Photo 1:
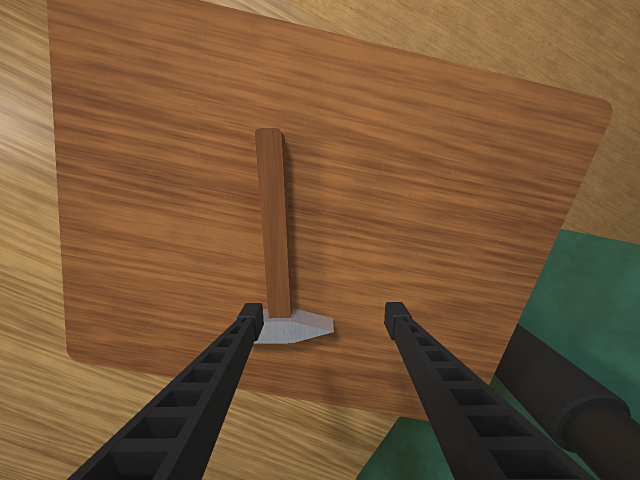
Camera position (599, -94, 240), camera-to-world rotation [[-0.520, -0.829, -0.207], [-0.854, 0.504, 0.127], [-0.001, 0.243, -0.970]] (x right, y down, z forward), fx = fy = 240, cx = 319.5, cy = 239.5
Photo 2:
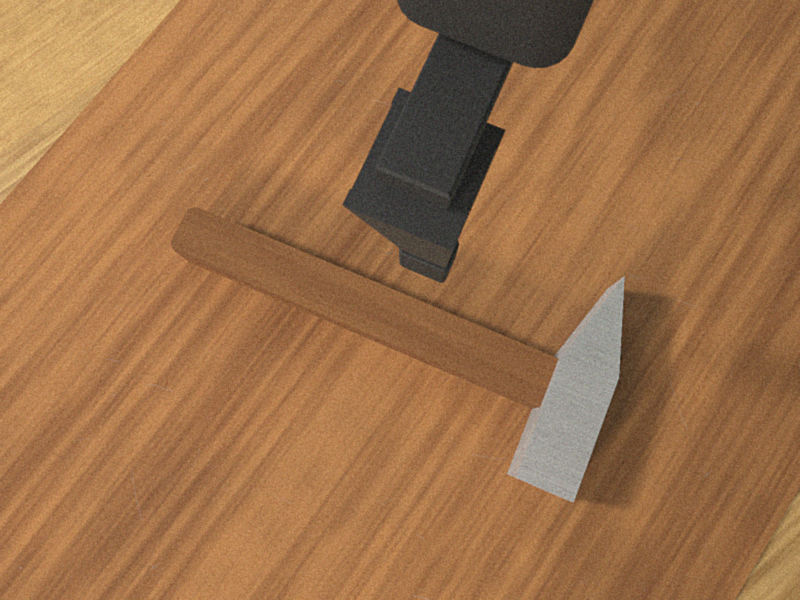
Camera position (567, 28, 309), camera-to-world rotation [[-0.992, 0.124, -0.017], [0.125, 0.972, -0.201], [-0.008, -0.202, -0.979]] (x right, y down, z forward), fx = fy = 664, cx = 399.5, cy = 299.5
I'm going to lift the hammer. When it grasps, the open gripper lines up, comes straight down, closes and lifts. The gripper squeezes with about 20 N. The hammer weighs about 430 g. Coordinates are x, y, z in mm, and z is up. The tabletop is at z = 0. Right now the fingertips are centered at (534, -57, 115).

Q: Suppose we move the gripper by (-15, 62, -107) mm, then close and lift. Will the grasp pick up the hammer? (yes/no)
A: yes

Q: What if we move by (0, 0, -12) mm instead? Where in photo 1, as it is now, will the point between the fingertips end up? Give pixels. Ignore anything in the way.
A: (323, 303)

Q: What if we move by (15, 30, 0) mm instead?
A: (266, 318)
